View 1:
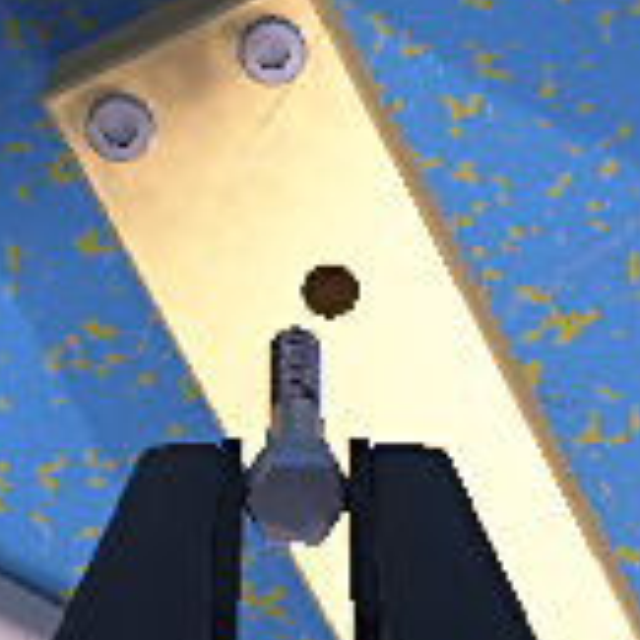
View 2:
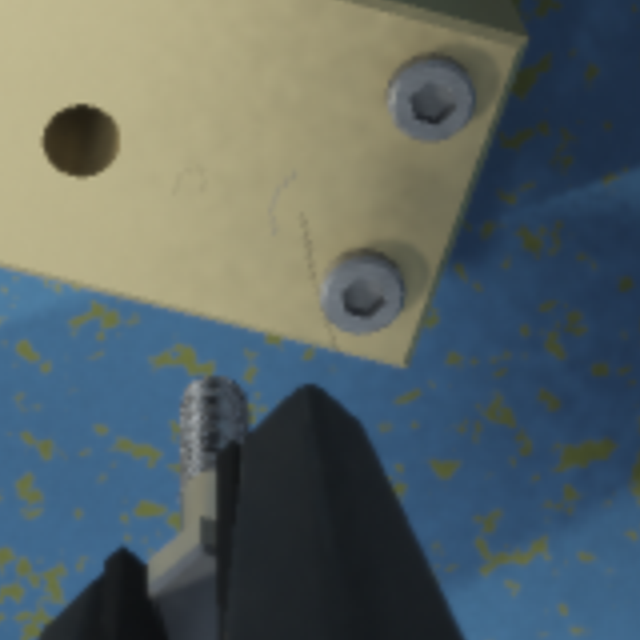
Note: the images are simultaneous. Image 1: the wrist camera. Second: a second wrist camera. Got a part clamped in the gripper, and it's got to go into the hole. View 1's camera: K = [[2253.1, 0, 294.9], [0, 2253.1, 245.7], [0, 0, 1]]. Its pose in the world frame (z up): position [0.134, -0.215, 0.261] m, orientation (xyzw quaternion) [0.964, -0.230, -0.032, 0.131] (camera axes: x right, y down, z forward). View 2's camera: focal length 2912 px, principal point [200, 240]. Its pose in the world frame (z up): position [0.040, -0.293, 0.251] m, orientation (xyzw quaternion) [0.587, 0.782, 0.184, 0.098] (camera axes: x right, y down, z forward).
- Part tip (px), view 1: [295, 349]
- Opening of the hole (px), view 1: [330, 290]
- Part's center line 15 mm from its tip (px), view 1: [295, 436]
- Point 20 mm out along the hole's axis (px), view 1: [333, 360]
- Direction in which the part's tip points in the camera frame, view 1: [0.00, -0.35, 0.94]
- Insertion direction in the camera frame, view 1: [0.00, -0.27, 0.96]
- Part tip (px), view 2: [214, 405]
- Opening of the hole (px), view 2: [81, 141]
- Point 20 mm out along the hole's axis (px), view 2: [90, 261]
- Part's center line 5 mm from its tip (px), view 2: [215, 441]
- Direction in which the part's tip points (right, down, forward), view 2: [0.00, -0.35, 0.94]
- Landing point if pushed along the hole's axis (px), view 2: [178, 166]
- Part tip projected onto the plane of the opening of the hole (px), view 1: [296, 224]
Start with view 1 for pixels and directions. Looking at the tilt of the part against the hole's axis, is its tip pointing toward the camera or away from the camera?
Toward
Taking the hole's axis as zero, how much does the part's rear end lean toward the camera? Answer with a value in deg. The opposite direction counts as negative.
-5
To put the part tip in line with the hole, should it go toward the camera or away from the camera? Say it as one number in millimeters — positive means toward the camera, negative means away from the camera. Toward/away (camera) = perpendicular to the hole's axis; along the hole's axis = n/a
-6.3
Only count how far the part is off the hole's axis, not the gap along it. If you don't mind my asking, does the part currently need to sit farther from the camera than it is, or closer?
farther
